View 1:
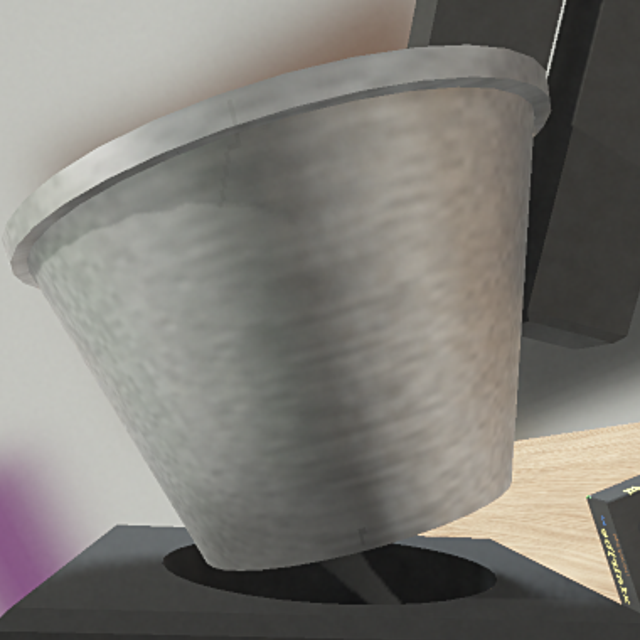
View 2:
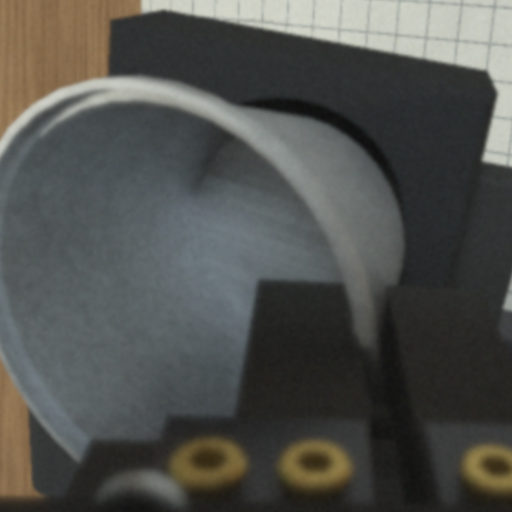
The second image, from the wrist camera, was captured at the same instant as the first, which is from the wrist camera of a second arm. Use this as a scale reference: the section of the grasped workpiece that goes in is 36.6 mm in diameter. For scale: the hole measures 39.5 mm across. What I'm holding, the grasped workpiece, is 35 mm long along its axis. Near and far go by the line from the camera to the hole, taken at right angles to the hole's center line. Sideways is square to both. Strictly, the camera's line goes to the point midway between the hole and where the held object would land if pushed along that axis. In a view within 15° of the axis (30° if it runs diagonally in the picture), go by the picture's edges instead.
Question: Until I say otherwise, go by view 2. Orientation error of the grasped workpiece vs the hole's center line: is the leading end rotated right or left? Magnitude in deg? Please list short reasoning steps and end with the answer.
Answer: Leading end at [294, 231]
30 mm back along its center line: [178, 302]
If it were straight, that would be at [251, 316]
The difference has a component of 71.7 px left
At about 8.33 px/mm, that's 71.7 / 8.33 = 8.6 mm
Its rear end leans asin(8.6 / 30) = 17° that way, so its leading end points right
Answer: Right, 17°
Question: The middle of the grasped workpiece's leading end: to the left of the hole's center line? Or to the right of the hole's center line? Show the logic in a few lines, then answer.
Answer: Leading end at [294, 231], hole at [284, 217]
Gap along the axis ≈ 5.9 mm
Pushed straight in, it lands at [300, 219]
Its miss has a component of 15.2 px right
Scale that way ≈ 6.12 px/mm
Offset = 15.2 / 6.12 = 2.5 mm
Answer: Right
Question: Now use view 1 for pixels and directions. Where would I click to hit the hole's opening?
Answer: [329, 563]
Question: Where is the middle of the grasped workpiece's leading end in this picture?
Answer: [354, 515]
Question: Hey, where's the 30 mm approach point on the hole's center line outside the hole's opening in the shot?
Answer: [344, 295]
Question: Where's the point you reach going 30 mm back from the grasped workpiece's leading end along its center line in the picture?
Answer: [286, 245]
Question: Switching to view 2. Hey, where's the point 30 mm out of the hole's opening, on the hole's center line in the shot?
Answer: [241, 293]
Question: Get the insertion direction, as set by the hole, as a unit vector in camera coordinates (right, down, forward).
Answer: [0.07, -0.35, 0.93]
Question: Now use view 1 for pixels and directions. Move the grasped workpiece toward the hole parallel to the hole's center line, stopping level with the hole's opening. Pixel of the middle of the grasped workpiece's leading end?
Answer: [351, 563]
